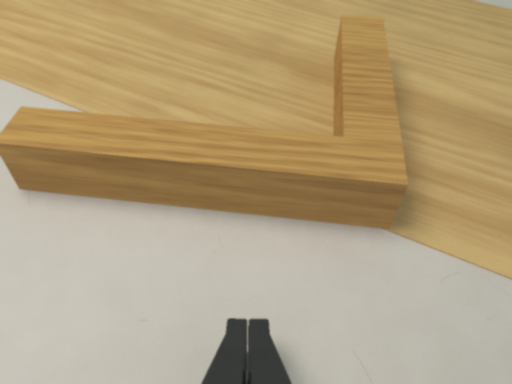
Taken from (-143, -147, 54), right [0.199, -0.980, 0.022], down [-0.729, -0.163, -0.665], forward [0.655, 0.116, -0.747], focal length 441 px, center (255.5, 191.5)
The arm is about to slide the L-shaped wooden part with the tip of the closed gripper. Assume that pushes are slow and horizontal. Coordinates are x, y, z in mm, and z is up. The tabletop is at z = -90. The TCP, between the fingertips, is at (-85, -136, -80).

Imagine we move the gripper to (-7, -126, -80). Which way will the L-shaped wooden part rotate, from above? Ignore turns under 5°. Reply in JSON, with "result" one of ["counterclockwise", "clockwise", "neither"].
{"result": "neither"}

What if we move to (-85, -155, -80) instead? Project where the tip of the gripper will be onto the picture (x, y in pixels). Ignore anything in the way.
(307, 349)

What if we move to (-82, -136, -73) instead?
(249, 317)

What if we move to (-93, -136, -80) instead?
(242, 361)
